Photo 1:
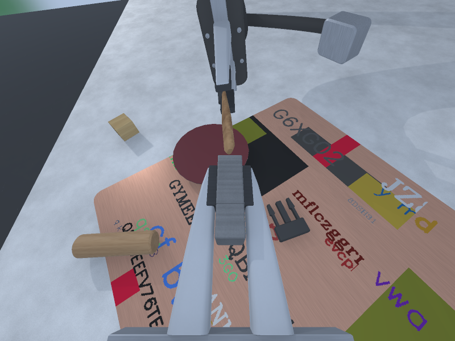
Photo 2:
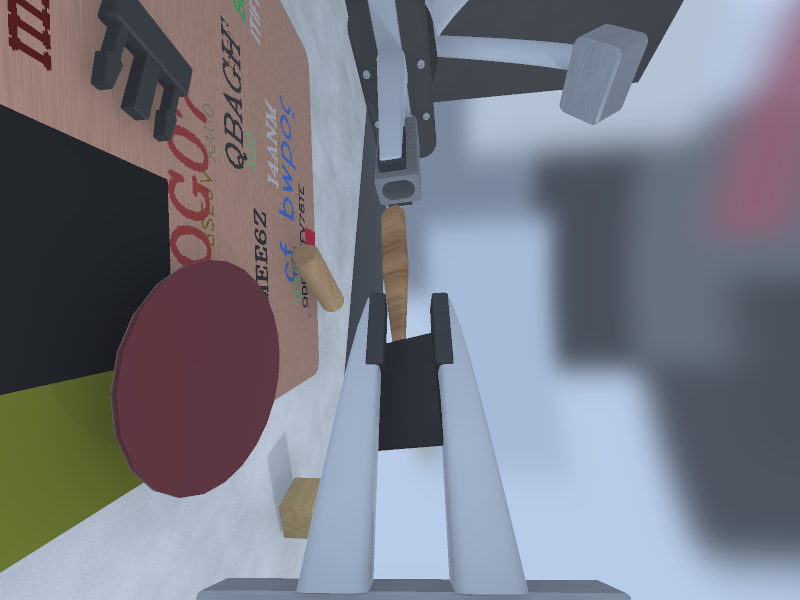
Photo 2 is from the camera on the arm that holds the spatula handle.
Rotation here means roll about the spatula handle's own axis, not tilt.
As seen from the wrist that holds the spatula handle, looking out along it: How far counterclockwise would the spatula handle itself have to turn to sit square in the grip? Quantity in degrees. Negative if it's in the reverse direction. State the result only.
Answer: -27
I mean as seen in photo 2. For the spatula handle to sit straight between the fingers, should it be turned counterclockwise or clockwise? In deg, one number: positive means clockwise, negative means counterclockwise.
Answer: 27
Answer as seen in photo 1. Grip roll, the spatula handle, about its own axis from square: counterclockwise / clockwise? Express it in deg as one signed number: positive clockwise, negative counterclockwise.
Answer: 27
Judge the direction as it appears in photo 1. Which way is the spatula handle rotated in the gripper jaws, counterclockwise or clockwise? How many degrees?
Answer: clockwise, 27°
